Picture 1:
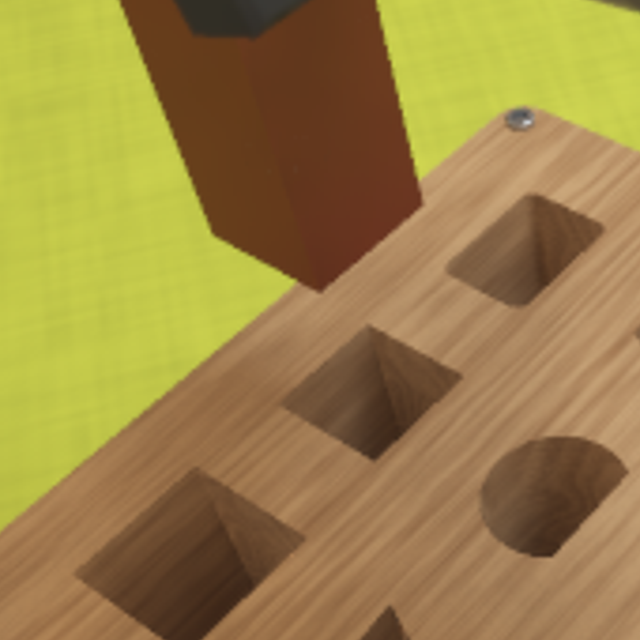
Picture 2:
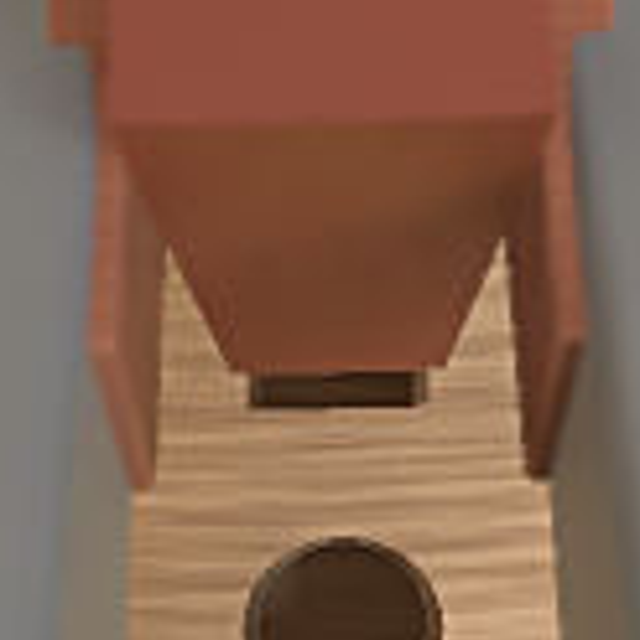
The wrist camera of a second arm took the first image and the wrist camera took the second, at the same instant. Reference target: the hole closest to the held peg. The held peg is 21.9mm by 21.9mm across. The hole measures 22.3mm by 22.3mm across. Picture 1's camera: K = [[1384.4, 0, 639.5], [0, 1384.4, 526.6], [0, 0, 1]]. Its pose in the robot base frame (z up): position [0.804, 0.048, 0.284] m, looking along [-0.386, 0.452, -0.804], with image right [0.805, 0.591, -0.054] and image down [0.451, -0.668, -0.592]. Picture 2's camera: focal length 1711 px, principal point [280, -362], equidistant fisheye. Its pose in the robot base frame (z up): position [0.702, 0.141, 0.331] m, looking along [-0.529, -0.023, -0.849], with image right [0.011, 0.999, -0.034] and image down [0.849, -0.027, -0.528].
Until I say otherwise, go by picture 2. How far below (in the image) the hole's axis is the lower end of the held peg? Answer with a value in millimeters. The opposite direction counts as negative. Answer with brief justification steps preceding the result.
Tip at [335, 272], hole at [337, 323]
Gap along the axis ≈ 36.9 mm
Pushed straight in, it lands at [336, 324]
Its miss has a component of 1.3 px toward the bottom of the picture
Scale that way ≈ 7.65 px/mm
Offset = 1.3 / 7.65 = 0.2 mm
Answer: +0.2

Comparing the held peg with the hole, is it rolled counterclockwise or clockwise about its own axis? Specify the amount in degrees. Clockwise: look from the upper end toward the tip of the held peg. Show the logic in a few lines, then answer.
Across its tip, its midline runs from [231, 273] to [440, 268]
Matched to the hole, that would run from [231, 273] to [440, 268]
So it's rolled about 0°
Answer: 0°
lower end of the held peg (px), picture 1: [318, 220]
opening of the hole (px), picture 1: [371, 390]
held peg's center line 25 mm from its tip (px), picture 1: [272, 73]
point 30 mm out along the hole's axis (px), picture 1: [329, 255]
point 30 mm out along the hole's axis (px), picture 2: [336, 282]
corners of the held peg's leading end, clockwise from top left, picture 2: [231, 175], [436, 170], [444, 369], [231, 374]
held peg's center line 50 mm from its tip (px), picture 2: [333, 156]
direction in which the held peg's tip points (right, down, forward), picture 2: [0.03, 0.53, 0.85]
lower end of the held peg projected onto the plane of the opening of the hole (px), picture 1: [371, 390]
